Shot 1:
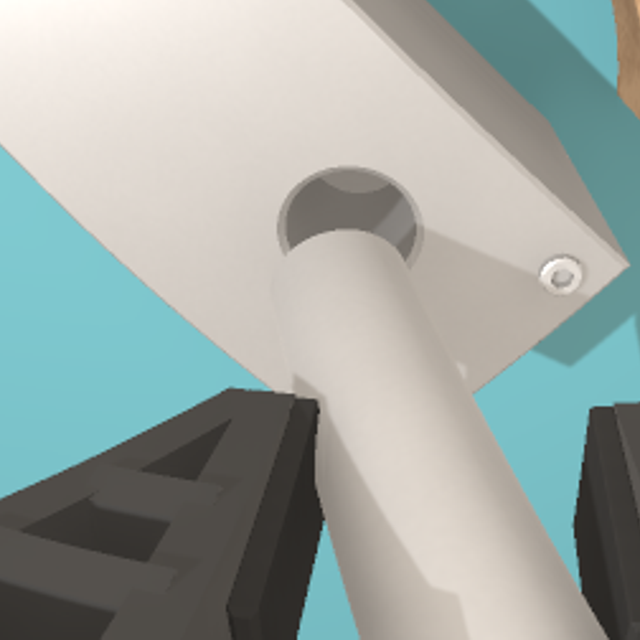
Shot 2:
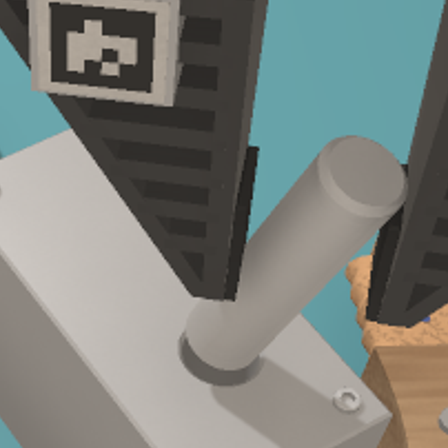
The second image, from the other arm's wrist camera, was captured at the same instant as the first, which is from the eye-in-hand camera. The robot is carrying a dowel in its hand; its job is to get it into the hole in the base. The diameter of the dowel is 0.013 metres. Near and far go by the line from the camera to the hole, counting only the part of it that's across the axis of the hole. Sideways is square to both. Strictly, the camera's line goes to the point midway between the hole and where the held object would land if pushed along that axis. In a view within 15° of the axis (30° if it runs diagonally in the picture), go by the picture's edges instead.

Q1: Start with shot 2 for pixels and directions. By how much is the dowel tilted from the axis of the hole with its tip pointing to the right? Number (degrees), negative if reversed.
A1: -14
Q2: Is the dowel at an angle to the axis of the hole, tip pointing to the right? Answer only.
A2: no
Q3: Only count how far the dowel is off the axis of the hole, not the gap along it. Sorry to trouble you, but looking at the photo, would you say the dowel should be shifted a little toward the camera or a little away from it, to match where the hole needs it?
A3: away
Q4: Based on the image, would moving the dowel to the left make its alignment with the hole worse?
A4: Yes
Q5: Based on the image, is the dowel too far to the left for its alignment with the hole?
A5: Yes
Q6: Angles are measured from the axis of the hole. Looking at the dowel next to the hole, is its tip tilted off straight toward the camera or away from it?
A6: Its tip is tilted off away from the camera.
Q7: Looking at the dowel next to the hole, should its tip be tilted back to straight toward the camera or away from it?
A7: Its tip should be tilted back toward the camera.
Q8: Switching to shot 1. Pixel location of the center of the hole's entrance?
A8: [350, 232]
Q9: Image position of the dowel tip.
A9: [337, 281]
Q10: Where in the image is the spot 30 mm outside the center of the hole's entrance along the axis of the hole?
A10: [334, 416]
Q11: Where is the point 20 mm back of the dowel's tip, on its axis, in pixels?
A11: [389, 423]
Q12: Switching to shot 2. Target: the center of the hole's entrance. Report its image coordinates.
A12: [221, 351]
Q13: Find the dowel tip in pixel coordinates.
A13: [220, 337]
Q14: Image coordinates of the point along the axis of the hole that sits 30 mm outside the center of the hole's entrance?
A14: [255, 237]
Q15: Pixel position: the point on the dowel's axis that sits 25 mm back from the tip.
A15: [285, 263]
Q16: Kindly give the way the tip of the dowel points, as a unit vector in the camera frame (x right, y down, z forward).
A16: [-0.19, 0.41, 0.89]
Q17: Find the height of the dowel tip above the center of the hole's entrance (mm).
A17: 6
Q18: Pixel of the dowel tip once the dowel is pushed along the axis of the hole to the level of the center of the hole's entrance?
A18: [214, 359]
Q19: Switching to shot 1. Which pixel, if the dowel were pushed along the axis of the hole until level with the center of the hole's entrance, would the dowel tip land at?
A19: [341, 250]
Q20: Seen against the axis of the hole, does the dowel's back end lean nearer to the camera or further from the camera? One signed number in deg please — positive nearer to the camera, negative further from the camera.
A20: -4
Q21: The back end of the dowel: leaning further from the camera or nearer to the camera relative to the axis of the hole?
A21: further
